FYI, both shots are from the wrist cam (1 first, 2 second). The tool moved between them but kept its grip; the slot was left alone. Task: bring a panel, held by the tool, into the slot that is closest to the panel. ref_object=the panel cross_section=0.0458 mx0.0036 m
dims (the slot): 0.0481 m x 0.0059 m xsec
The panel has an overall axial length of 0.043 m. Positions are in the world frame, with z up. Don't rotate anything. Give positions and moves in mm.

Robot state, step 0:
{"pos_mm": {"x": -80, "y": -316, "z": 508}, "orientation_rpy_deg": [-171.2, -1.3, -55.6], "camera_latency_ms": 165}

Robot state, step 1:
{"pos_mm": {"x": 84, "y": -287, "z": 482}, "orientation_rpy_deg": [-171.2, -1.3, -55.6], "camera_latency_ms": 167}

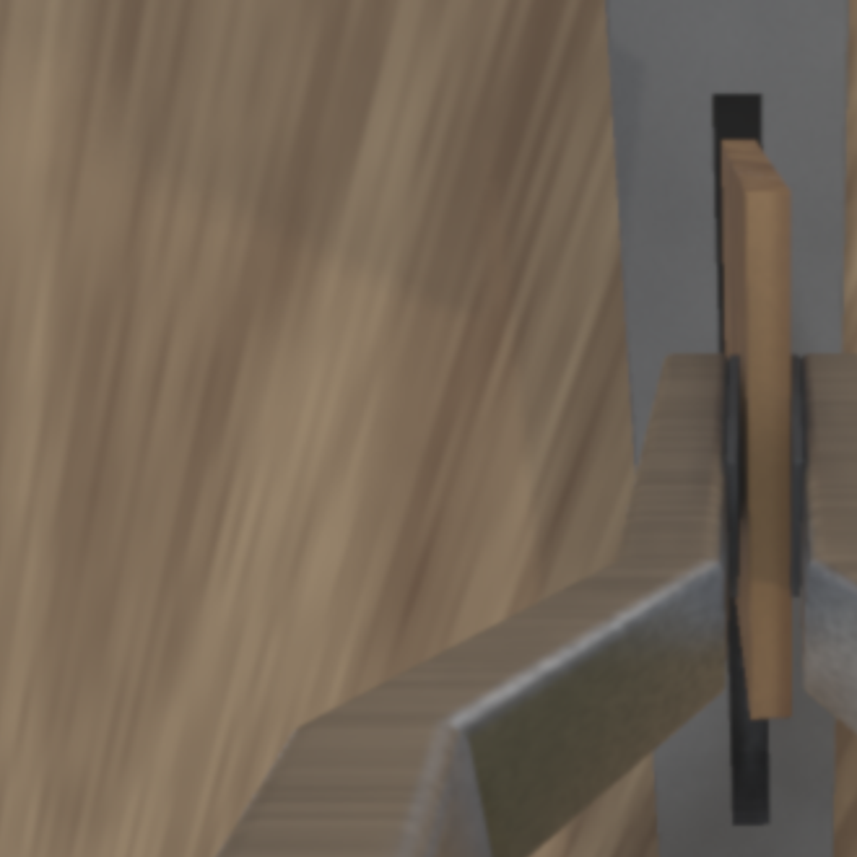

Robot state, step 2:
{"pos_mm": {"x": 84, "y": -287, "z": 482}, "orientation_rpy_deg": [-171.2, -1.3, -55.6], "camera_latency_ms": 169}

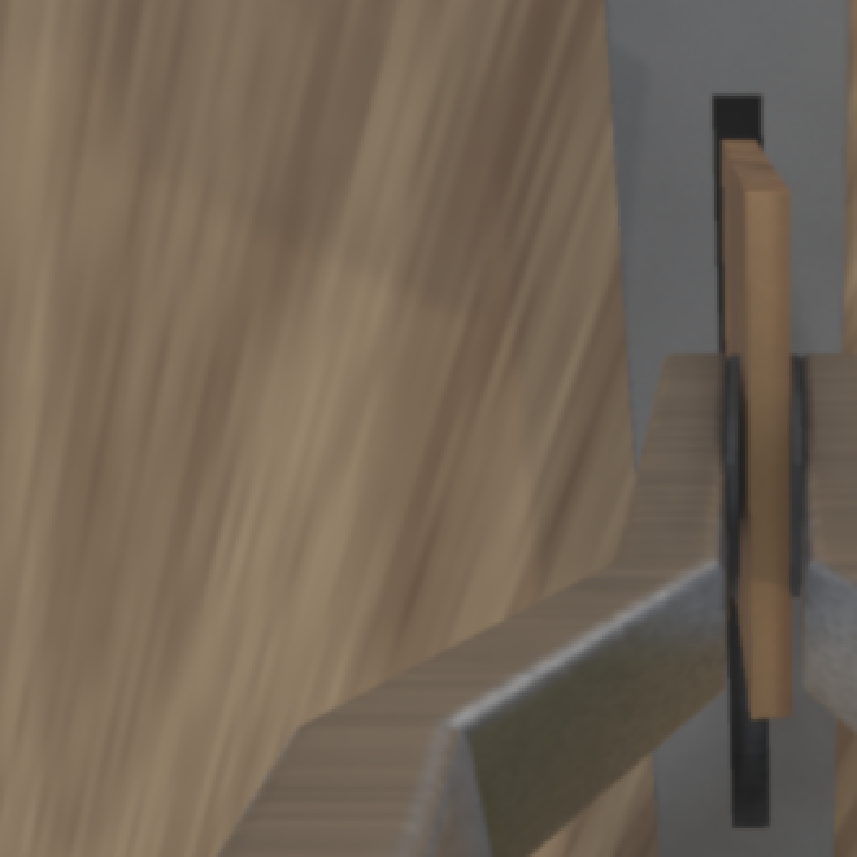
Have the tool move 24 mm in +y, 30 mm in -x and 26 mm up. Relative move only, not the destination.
{"x": -30, "y": 24, "z": 26}
